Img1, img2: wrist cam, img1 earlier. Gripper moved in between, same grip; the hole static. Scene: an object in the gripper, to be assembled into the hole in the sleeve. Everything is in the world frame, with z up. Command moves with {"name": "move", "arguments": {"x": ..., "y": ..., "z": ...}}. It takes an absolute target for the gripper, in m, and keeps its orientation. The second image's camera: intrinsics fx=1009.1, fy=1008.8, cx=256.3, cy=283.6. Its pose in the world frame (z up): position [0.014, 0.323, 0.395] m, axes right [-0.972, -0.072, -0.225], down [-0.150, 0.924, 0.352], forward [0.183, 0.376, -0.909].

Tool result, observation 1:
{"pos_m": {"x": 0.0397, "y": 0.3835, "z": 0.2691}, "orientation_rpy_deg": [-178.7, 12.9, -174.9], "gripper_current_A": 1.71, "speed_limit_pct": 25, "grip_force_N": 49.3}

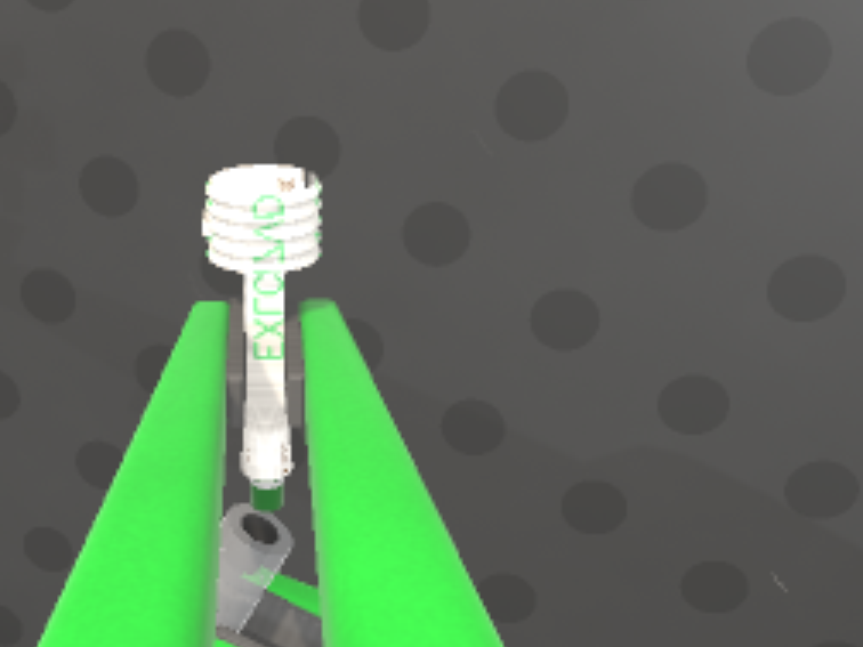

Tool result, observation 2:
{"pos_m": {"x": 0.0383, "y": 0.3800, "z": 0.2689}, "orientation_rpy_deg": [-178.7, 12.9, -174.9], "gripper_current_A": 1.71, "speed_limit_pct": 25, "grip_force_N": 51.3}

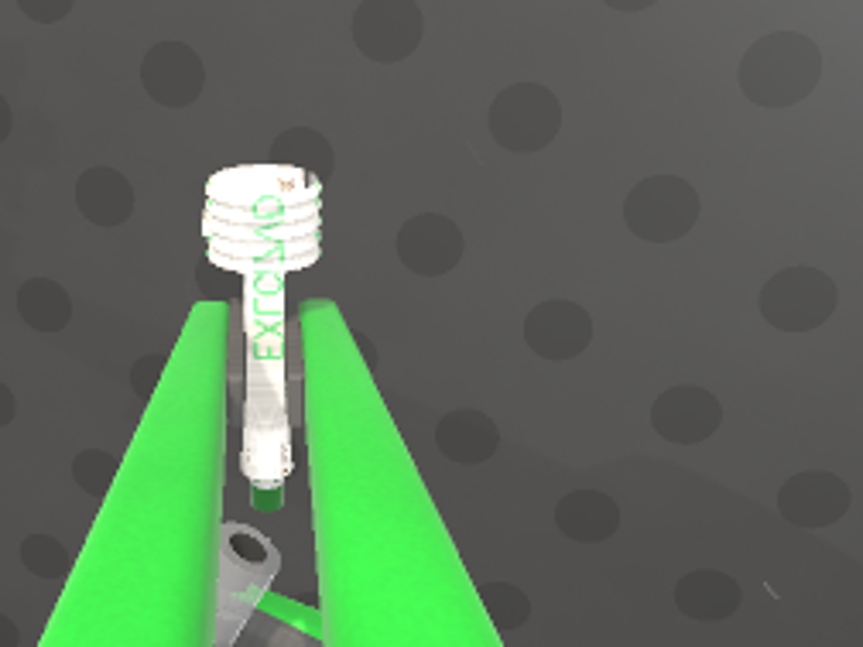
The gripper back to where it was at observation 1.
{"name": "move", "arguments": {"x": 0.0397, "y": 0.3835, "z": 0.2691}}
